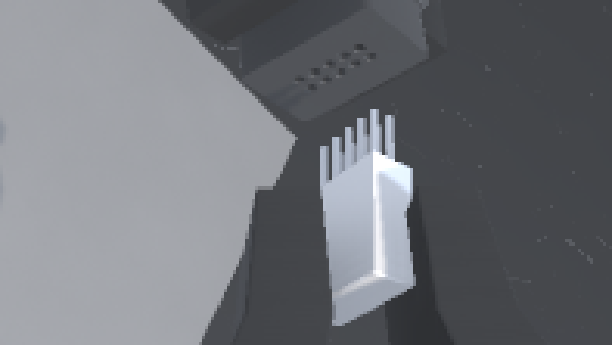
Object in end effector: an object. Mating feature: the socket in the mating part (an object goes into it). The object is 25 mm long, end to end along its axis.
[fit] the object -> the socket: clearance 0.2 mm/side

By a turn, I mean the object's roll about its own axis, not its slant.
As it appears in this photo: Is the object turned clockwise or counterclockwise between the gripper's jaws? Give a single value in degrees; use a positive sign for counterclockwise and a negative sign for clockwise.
-29
